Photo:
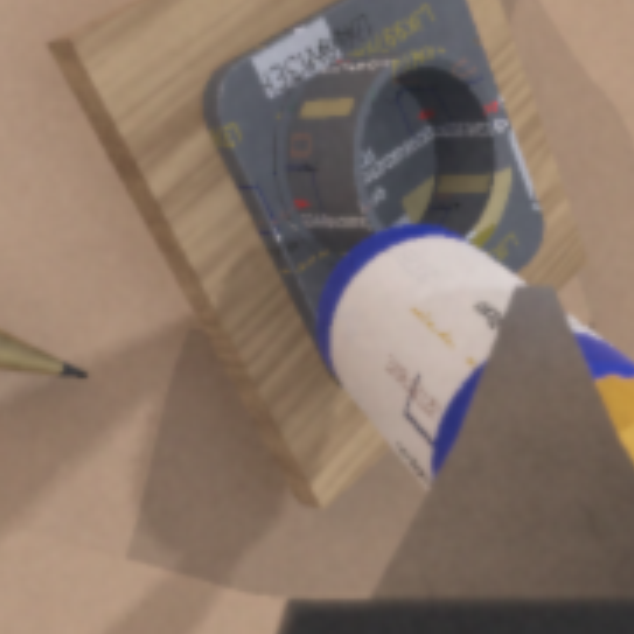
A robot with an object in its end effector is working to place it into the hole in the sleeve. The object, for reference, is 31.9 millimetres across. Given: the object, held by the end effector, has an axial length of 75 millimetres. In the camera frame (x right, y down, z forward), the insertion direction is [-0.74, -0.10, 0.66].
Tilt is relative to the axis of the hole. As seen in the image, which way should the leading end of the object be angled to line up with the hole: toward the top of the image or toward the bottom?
bottom

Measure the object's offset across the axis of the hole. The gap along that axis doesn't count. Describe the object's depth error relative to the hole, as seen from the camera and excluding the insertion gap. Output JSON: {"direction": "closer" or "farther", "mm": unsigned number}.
{"direction": "closer", "mm": 21}

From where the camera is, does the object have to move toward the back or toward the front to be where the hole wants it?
back

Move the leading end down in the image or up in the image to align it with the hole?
up

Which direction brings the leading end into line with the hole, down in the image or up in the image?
up

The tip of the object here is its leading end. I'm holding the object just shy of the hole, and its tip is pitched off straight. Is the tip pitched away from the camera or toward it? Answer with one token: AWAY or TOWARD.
AWAY

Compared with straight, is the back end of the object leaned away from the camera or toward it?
Toward the camera
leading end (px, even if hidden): (403, 310)
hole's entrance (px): (438, 159)
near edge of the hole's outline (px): (367, 152)
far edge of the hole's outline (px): (500, 166)
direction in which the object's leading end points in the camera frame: [-0.45, -0.38, 0.81]
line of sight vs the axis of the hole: 43.6 deg
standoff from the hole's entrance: 14 mm
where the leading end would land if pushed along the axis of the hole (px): (349, 304)
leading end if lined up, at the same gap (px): (492, 158)
